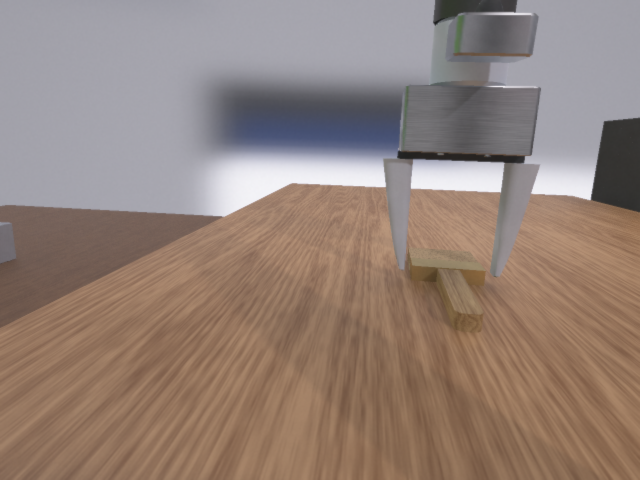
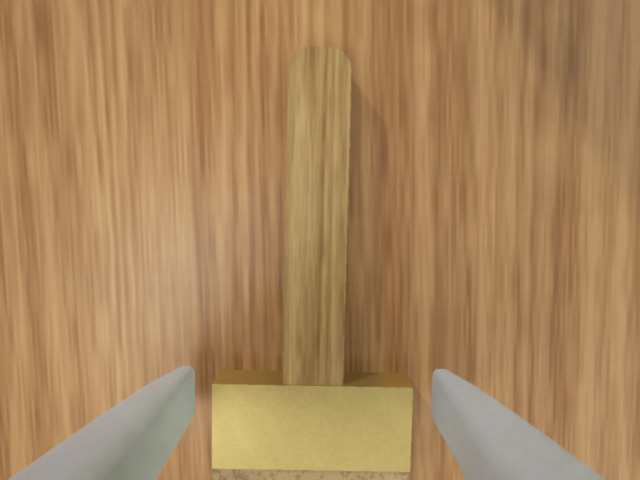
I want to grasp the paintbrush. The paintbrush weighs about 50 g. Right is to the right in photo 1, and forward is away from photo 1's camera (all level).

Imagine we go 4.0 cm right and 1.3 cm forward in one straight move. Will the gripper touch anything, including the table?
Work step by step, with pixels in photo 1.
Path of the gripper's tip: (447, 271) to (488, 268)
Height above the table: 0.9 cm to 0.9 cm
After 0.7 cm, a finger hits the paintbrush at (412, 265).
Answer: Yes.
